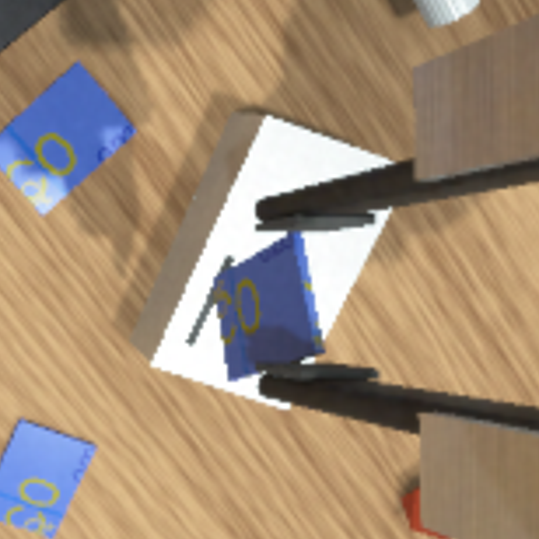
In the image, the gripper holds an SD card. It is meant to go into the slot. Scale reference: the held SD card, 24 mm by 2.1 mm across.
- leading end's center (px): (223, 329)
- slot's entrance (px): (209, 301)
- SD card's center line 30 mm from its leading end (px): (302, 293)
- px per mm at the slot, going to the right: 4.0
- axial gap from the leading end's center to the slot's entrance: 19.5 mm
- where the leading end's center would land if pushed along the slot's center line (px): (190, 305)
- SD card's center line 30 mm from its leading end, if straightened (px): (291, 378)
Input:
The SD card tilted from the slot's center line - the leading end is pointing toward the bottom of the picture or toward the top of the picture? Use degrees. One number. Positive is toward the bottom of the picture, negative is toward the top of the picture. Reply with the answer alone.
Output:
31
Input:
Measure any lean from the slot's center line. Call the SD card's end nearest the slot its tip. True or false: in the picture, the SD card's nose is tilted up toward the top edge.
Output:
False
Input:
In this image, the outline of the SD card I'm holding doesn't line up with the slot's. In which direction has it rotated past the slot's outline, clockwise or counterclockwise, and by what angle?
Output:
Counterclockwise, 19°.
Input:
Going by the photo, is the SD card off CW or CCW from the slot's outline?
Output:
It's off 19° CCW.
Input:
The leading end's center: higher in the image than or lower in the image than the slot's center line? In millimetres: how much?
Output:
lower, 1.1 mm
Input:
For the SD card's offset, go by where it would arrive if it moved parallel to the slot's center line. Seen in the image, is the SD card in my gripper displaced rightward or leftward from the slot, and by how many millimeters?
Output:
Leftward, 4.8 mm
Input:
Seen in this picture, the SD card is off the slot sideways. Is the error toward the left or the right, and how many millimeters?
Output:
Toward the left, 4.8 mm
